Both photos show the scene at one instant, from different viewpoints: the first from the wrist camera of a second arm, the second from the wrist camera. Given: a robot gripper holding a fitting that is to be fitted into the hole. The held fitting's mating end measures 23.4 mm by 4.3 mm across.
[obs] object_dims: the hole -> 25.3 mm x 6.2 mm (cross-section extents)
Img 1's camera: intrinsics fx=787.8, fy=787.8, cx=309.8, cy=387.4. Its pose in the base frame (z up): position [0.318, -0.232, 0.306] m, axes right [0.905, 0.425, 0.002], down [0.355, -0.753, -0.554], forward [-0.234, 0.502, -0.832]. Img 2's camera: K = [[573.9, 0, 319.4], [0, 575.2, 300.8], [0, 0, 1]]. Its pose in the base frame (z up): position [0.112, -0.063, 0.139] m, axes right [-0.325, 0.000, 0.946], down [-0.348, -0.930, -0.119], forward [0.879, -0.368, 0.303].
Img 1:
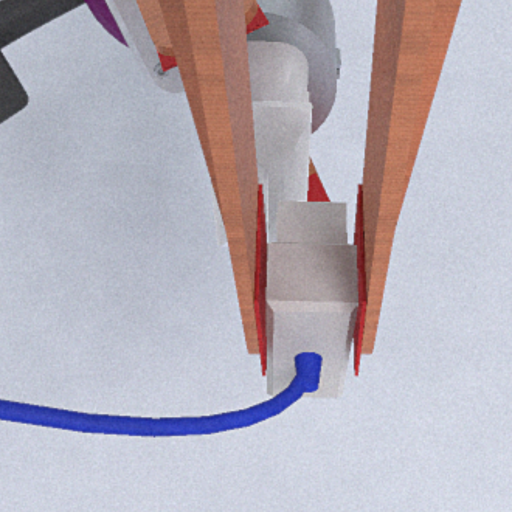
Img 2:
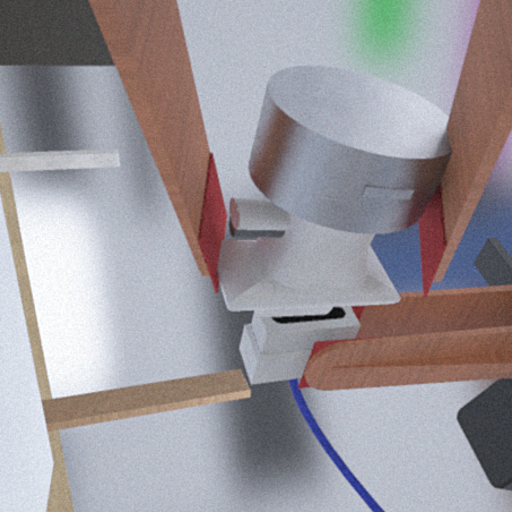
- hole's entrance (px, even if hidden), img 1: (308, 253)
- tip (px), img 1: (258, 233)
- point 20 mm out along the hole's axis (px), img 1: (308, 175)
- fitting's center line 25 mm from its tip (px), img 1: (260, 144)
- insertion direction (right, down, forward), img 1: [0.00, 0.89, -0.45]
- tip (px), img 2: (292, 310)
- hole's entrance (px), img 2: (309, 314)
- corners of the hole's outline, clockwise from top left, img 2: (269, 310), (341, 304), (348, 318), (274, 324)
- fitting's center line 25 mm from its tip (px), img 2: (318, 241)
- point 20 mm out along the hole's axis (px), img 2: (325, 267)
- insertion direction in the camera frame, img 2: [-0.25, 0.70, 0.67]
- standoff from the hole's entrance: 14 mm
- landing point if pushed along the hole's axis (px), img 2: (282, 343)
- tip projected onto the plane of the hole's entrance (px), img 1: (256, 287)
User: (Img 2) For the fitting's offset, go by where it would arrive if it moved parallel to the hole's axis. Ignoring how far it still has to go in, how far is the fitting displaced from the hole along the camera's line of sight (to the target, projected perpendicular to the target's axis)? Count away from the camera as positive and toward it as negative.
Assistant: -15 mm
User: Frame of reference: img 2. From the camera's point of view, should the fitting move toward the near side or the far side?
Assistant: Toward the far side.
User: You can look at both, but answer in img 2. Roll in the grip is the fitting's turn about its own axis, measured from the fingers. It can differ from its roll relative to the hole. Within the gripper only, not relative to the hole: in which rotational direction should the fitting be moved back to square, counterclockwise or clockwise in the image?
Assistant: Clockwise
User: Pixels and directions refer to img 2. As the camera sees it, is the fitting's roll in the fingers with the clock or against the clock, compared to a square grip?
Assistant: against the clock
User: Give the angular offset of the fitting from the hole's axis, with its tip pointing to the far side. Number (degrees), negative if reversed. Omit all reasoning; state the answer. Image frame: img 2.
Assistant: -1
